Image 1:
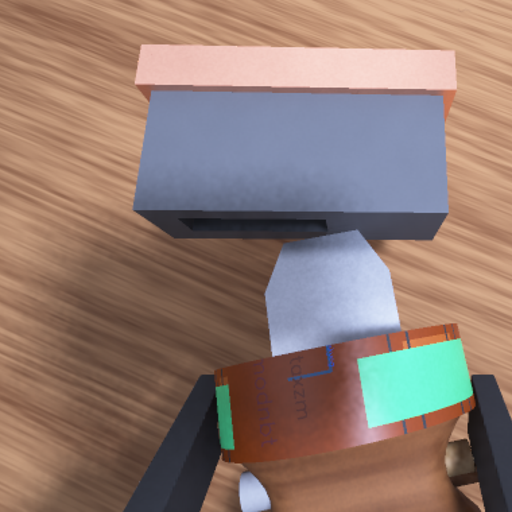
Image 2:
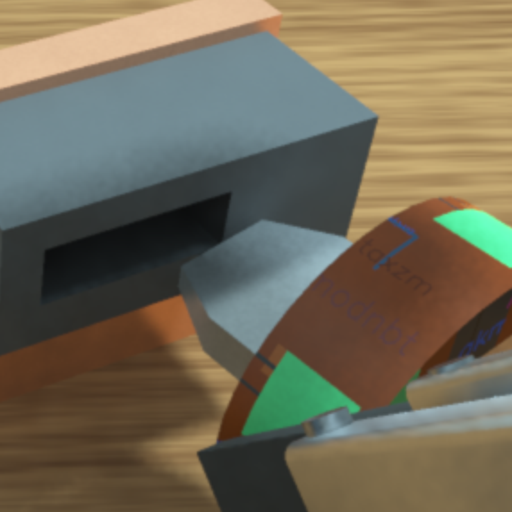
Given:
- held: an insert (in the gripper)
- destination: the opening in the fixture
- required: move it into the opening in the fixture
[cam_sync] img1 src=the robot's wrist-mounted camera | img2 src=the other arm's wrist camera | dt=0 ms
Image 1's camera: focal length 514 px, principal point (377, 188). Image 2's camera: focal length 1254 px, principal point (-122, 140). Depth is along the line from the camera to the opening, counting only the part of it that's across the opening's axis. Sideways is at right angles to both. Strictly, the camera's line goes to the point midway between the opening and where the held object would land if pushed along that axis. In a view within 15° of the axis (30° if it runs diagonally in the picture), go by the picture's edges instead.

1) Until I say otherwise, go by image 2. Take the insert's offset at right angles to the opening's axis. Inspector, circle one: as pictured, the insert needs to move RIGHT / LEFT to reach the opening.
Left
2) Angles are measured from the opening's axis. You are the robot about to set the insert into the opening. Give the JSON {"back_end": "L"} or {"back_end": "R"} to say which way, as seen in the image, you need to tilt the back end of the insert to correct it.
{"back_end": "L"}
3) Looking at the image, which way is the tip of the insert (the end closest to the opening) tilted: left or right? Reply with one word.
left
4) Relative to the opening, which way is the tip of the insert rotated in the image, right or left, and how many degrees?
Left, 8 degrees
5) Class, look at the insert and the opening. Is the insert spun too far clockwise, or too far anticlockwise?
anticlockwise
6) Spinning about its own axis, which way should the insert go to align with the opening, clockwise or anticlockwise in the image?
It should go clockwise.
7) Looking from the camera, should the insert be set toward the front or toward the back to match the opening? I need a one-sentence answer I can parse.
It should be set toward the front.
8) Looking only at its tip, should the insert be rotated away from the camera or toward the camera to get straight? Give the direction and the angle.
Away from the camera, 7°
